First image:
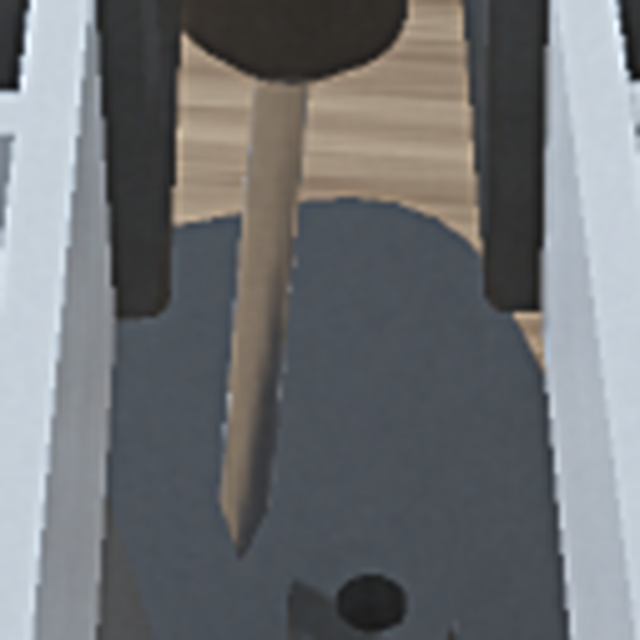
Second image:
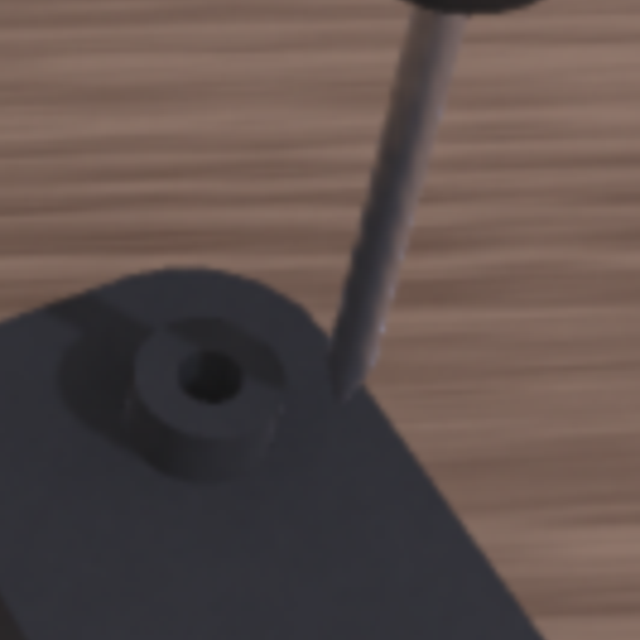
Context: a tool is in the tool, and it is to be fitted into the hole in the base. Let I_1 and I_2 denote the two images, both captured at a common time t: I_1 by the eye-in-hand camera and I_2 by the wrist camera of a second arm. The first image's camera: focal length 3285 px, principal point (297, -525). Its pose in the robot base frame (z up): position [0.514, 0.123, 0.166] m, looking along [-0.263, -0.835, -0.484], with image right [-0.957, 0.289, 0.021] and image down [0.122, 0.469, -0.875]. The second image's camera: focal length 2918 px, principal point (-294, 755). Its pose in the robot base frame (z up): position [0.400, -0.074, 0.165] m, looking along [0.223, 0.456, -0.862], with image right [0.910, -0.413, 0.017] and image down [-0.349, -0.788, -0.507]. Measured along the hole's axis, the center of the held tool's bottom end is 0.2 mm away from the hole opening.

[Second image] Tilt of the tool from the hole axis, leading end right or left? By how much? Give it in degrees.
right, 3°

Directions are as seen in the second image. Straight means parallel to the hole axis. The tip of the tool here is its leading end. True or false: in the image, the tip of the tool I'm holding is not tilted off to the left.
True

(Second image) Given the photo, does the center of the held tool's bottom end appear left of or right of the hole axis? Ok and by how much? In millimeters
right, 7.5 mm

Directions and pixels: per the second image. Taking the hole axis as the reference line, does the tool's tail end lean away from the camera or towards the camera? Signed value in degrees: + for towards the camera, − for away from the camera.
+1
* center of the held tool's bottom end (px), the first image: (240, 555)
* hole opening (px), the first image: (371, 603)
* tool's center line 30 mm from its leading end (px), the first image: (279, 113)
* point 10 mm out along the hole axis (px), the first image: (378, 463)
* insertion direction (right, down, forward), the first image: [-0.02, 0.87, 0.48]
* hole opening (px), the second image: (210, 376)
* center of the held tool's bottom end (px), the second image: (339, 404)
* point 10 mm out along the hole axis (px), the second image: (240, 264)
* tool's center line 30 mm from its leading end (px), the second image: (435, 30)
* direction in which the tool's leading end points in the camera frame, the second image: [0.03, 0.50, 0.87]
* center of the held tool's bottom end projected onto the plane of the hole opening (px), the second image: (338, 405)
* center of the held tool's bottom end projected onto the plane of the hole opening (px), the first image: (240, 557)
